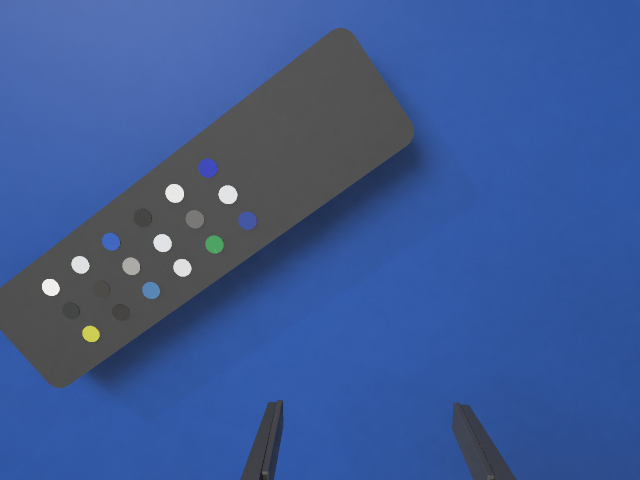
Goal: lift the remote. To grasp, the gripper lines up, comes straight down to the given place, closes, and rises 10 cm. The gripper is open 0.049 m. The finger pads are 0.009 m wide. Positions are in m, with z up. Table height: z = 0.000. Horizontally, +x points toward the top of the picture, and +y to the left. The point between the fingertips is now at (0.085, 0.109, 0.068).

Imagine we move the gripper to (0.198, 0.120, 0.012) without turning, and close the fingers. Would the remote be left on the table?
Yes

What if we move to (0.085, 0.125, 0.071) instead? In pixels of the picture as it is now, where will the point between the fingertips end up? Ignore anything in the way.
(313, 418)

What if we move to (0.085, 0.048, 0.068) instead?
(580, 419)
